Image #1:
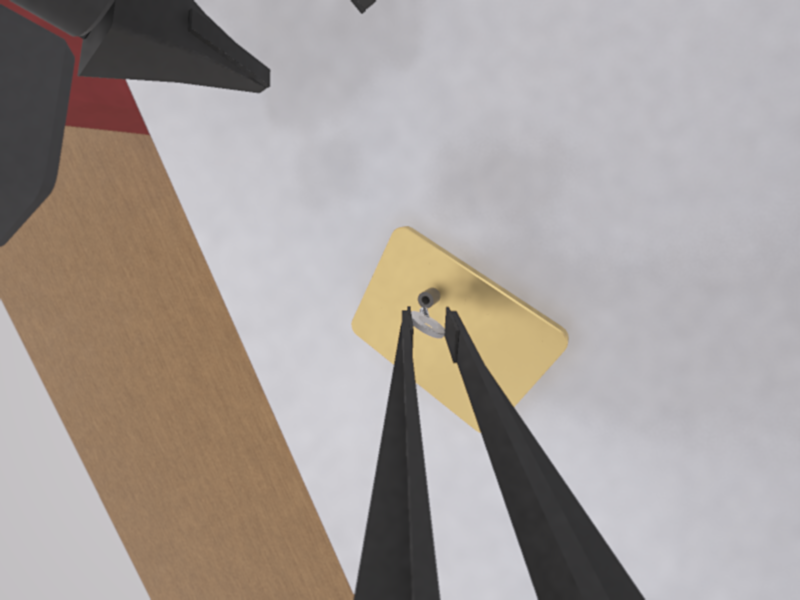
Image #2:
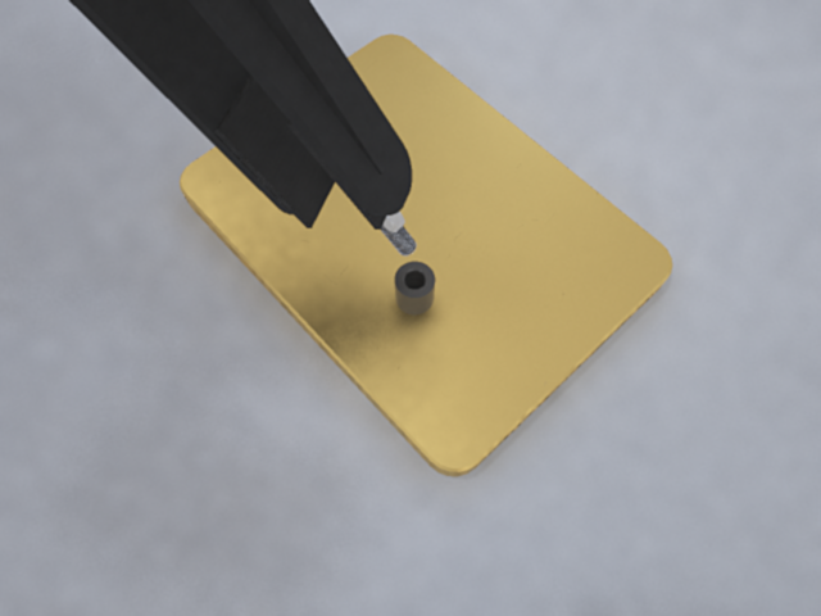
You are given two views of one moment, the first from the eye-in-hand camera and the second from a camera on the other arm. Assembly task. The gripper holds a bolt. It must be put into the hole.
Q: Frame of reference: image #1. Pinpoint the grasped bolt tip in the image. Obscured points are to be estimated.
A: (423, 310)
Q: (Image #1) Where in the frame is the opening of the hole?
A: (425, 300)
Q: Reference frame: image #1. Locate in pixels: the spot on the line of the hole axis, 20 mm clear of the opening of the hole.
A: (406, 312)
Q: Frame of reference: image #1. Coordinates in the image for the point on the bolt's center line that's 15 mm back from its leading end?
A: (426, 322)
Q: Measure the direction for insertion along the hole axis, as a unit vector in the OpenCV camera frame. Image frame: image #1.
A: [0.48, -0.27, 0.84]
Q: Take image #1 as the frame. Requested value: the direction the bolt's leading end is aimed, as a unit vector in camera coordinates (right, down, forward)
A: [-0.01, -0.31, 0.95]
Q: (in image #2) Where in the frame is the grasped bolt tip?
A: (408, 248)
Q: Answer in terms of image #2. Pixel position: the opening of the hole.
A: (414, 279)
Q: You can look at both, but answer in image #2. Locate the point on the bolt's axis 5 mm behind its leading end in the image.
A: (396, 233)
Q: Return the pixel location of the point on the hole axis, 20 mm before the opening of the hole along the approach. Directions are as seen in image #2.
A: (415, 228)
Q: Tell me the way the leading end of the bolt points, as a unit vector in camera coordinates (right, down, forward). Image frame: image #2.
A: [0.46, 0.51, 0.72]
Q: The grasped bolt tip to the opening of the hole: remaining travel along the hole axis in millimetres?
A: 7.0 mm
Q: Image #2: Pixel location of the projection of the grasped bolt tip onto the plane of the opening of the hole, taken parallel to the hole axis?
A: (408, 264)
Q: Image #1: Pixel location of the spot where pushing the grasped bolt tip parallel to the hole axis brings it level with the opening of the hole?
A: (429, 306)
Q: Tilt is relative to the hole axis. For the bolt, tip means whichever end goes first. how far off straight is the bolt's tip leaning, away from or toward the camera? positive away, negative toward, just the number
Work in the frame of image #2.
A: -11.1°
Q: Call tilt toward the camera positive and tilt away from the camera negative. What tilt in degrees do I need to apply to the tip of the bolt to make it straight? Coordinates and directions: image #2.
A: -11.1°
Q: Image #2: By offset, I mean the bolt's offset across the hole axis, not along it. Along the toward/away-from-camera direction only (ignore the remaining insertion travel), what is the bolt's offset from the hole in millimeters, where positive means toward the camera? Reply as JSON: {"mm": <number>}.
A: {"mm": -3.3}
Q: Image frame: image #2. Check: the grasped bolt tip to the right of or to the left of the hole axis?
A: left
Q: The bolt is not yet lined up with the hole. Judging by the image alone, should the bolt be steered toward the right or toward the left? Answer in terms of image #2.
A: Toward the right
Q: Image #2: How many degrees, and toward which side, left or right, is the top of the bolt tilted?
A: 27.5 degrees, left
